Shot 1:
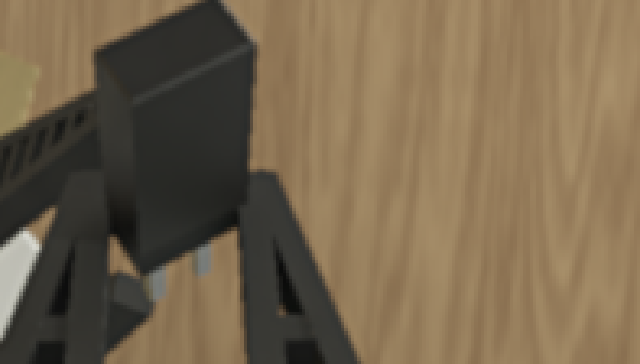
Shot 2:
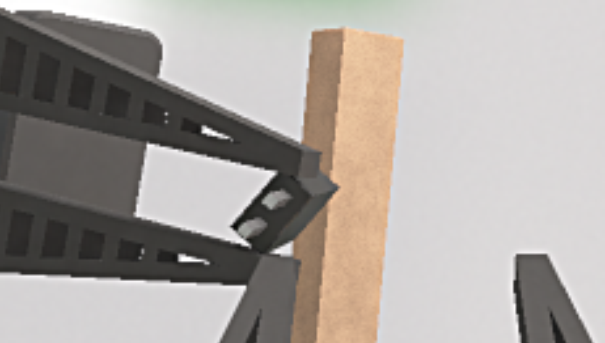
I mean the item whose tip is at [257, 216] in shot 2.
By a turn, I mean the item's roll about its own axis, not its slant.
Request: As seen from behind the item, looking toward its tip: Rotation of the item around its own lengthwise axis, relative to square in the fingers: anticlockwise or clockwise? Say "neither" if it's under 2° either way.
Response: Anticlockwise
